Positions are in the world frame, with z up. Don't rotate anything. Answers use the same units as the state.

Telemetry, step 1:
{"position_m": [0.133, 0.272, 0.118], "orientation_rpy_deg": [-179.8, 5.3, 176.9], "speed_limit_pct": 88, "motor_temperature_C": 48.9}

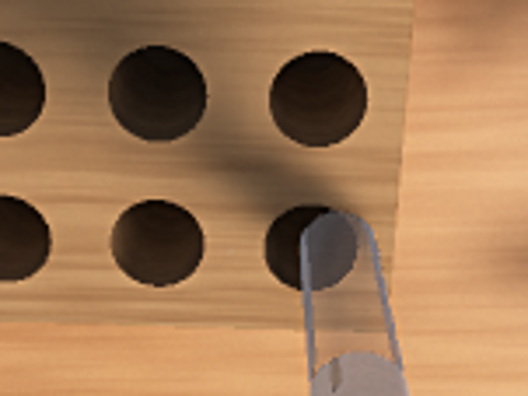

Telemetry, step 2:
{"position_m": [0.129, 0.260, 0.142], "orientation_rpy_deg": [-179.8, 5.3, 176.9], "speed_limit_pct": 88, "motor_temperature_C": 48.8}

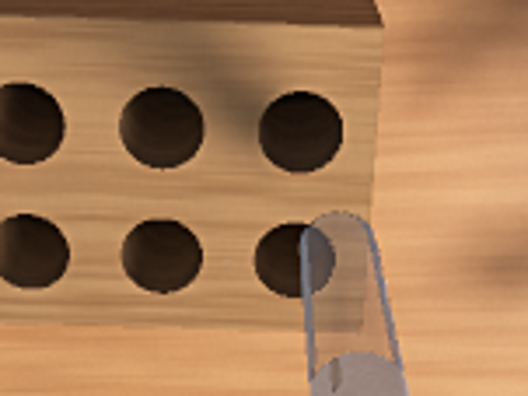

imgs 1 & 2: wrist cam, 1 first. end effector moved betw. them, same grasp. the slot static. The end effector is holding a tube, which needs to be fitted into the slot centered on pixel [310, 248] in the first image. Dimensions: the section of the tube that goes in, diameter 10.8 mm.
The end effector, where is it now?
[0.129, 0.260, 0.142]
